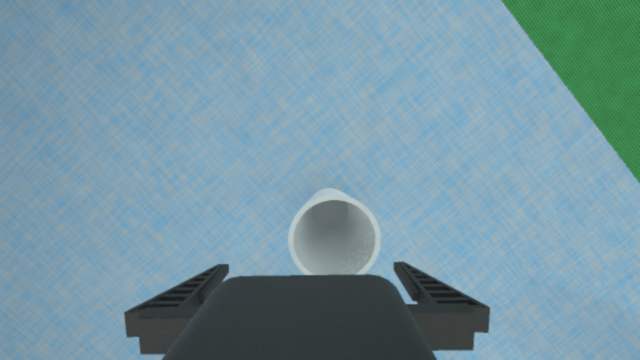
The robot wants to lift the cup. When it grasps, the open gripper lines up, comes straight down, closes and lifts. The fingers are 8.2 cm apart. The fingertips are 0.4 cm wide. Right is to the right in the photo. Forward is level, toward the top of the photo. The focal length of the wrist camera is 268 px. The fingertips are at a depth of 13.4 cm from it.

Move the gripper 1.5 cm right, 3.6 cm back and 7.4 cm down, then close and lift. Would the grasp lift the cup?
No
